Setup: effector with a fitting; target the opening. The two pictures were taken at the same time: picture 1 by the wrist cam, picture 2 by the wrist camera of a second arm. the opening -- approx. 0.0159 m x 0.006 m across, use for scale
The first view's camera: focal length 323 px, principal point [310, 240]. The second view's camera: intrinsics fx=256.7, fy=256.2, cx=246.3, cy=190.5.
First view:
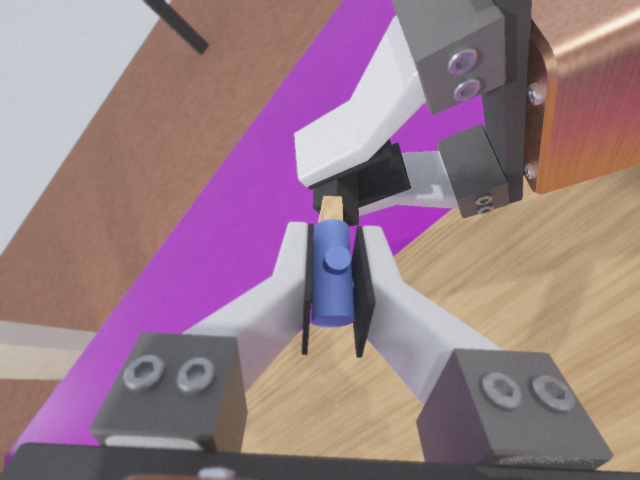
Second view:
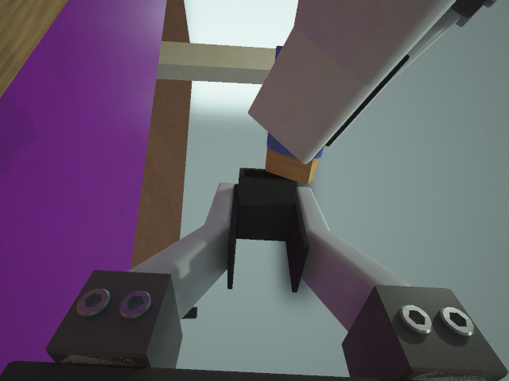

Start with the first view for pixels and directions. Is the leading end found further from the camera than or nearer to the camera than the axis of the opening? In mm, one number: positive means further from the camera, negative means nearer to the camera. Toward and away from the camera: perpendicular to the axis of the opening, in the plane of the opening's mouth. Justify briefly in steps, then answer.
The first view: leading end at [329, 208], opening at [336, 216]
The second view: leading end at [289, 174], opening at [267, 174]
Let g be the gap along the axis, d the offset away from the first view's camera, and s the offset to the right in the first view
s ≈ -2.6 mm
In the first view it looks -2.6 mm out along the axis: 0.89 g + 0.46 d + 0.01 s = -2.6
In the second view it looks 7.1 mm across the axis (right is positive): -0.93 d - 0.36 s = 7.1
Solving: g = 0.5 mm, d = -6.6 mm
Answer: -6.6

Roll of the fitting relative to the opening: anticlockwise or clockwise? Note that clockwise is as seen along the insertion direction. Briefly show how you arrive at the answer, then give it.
Across its leading end, its midline runs from [321, 208] to [337, 208]
Matched to the opening, that would run from [322, 210] to [336, 206]
So it's rolled about 34° clockwise
Answer: Clockwise

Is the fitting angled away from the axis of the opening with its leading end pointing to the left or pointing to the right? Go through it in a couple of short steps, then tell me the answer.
Leading end at [329, 208]
30 mm back along its center line: [332, 297]
If it were straight, that would be at [327, 298]
The difference has a component of 4.8 px to the right
At about 3.43 px/mm, that's 4.8 / 3.43 = 1.4 mm
Its tail end leans asin(1.4 / 30) = 3° that way, so its leading end points to the left
Answer: Left

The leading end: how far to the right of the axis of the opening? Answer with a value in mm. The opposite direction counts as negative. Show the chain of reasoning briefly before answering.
Leading end at [329, 208], opening at [336, 216]
Gap along the axis ≈ 0.5 mm
Pushed straight in, it lands at [329, 207]
Its miss has a component of 7.6 px to the left
Scale that way ≈ 2.95 px/mm
Offset = 7.6 / 2.95 = 2.6 mm
Answer: -2.6

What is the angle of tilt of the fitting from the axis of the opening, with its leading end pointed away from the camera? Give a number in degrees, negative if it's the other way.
+1

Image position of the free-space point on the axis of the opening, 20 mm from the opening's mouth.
[336, 271]

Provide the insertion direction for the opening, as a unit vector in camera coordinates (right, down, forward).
[0.04, -0.92, 0.39]

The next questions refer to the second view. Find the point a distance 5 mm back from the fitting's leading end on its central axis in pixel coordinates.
[291, 161]

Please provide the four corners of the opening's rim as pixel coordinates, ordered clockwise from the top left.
[244, 169], [290, 172], [292, 179], [243, 176]

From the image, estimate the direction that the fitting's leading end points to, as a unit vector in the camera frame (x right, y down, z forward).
[-0.06, 0.86, 0.50]

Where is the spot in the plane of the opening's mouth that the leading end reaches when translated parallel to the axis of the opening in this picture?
[289, 176]
